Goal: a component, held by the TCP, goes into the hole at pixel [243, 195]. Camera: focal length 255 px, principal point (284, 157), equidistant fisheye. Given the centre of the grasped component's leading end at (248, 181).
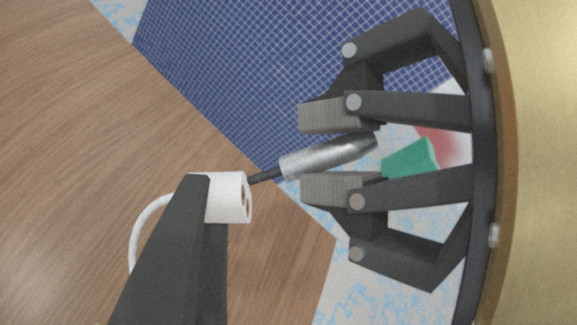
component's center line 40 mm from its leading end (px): (356, 145)
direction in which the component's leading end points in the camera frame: [-0.93, 0.31, 0.21]
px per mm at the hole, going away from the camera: 0.4
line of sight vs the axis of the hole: 79 deg
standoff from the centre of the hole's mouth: 6.4 mm
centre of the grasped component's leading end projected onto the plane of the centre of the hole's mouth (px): (231, 181)
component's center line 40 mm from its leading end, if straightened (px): (358, 177)

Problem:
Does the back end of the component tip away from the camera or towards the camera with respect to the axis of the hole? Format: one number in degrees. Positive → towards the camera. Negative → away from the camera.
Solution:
13

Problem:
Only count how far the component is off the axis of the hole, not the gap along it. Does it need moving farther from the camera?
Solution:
Yes.

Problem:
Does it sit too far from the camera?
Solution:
No.

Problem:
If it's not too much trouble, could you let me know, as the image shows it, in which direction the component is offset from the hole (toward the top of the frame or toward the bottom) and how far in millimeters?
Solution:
Toward the top of the frame, 5.5 mm

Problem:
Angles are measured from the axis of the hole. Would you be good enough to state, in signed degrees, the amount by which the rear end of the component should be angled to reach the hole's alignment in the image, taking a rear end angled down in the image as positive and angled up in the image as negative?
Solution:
+15°

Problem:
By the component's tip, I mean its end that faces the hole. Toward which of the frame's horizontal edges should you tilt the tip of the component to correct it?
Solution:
Toward the top edge
